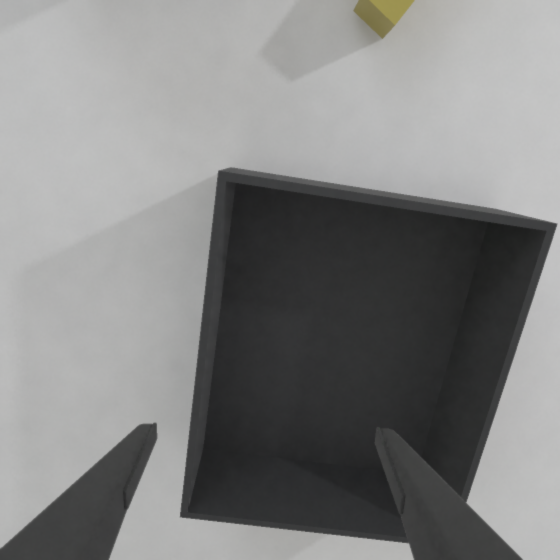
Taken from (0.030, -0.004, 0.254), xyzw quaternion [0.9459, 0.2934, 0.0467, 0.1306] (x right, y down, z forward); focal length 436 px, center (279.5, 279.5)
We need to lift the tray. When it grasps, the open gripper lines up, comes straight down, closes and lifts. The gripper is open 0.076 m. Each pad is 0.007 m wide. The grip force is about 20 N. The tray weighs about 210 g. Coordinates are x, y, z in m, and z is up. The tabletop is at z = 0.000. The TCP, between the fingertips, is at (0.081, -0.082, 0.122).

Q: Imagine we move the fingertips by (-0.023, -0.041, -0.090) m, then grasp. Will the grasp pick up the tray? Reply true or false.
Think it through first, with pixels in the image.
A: Open fingertips: (125, 365) and (262, 369)
Their height above the table: 0.032 m
Way in: clear.
The fingers overlap it by 0.025 m from their tips.
Width at the pads: 0.004 m
Once gripped, the pads press on it about 5° from head-on.
Weight: about 210 g
Center of mass: (339, 352), 0.077 m horizontally from the middle of where it's gripped
The pads can hold that.
Answer: true
